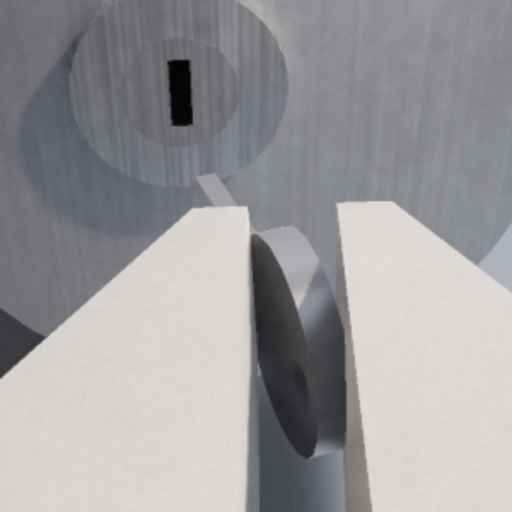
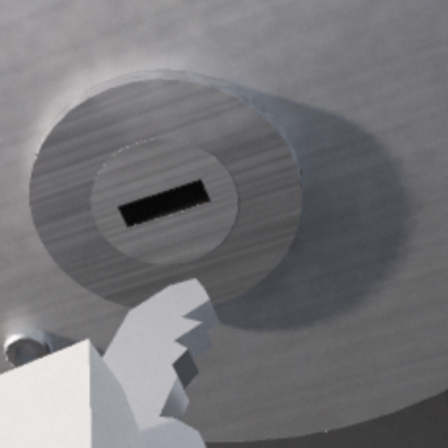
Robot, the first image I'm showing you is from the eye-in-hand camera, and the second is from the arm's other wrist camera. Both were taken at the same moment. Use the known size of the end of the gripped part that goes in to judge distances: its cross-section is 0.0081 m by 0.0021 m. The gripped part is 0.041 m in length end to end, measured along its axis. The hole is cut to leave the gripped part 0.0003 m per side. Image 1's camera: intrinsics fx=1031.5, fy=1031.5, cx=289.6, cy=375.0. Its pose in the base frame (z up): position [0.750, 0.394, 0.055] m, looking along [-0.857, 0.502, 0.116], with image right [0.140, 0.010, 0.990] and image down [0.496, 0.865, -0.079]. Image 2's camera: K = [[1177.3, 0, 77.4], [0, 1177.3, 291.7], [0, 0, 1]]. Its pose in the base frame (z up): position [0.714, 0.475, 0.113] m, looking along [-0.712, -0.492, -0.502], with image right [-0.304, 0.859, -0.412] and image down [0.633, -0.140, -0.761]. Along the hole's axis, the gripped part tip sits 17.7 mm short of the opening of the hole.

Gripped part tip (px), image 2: (187, 293)
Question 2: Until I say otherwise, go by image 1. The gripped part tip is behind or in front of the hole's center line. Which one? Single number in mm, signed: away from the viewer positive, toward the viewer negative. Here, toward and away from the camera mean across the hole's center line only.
+3.5
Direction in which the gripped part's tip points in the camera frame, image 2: [0.31, -0.47, 0.83]
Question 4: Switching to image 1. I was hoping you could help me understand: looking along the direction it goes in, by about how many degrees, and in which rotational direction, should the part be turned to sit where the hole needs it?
3° clockwise
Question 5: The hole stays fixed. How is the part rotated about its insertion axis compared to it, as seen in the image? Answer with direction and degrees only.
counterclockwise 3 degrees
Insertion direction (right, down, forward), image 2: [0.11, -0.59, 0.80]
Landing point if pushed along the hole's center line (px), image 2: (193, 183)
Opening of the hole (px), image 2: (163, 203)
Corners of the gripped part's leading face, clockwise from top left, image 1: (191, 190), (210, 186), (212, 206), (194, 210)
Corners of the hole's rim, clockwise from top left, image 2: (117, 206), (201, 178), (211, 201), (127, 228)
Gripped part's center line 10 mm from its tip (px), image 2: (156, 355)
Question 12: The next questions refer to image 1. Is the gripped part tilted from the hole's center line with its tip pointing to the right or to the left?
Left
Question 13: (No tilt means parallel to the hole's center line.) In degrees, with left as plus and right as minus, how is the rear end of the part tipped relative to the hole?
-11°
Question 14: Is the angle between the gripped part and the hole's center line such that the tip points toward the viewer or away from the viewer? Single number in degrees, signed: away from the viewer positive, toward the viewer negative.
+8
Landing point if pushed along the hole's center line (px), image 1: (191, 119)
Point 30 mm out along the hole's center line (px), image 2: (144, 412)
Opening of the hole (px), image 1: (180, 93)
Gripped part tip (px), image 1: (202, 198)
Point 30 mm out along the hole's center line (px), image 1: (199, 238)
